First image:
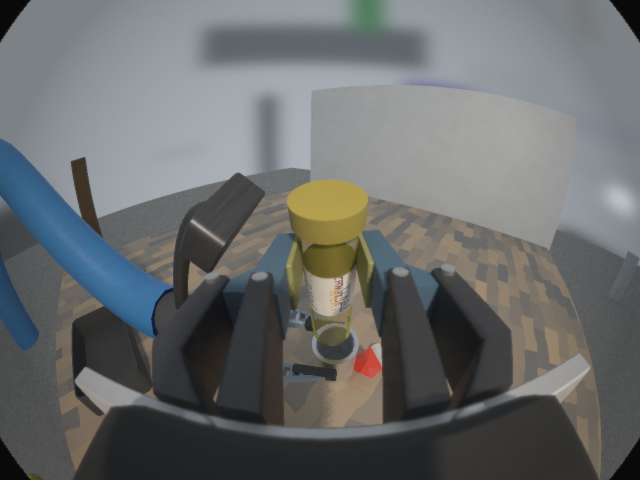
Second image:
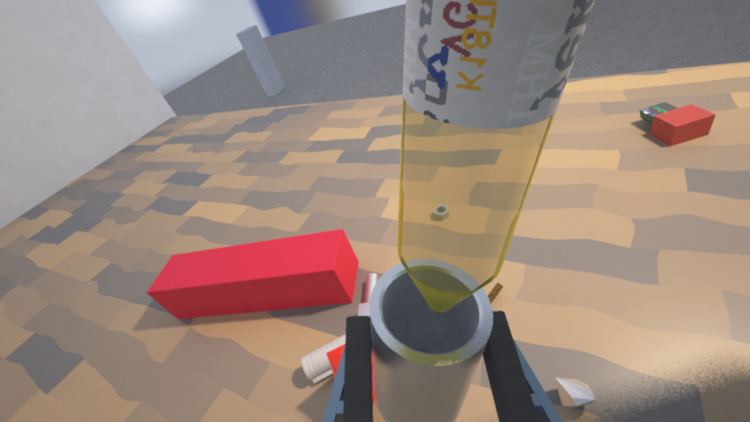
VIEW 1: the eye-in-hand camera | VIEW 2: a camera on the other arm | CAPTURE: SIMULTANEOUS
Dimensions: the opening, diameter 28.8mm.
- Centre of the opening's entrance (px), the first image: (335, 342)
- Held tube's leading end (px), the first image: (332, 342)
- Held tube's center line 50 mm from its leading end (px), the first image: (331, 306)
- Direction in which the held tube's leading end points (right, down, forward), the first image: [0.05, 0.76, 0.65]
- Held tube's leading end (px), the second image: (439, 302)
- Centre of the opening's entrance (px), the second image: (430, 305)
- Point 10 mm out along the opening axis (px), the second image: (433, 284)
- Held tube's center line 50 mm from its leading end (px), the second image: (467, 147)
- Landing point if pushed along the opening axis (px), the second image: (437, 311)
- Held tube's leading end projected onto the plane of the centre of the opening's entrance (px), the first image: (332, 344)
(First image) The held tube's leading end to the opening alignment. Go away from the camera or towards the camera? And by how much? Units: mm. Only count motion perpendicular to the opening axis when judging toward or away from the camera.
Away, 1.5 mm
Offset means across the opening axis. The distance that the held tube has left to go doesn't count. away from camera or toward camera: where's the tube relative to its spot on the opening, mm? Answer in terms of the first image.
toward camera, 1.5 mm
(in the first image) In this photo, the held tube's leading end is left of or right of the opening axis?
Left
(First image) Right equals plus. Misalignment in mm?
-2.5 mm
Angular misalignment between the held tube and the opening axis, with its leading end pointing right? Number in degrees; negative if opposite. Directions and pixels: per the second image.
0
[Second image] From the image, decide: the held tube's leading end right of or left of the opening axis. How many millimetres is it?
Right, 2.4 mm
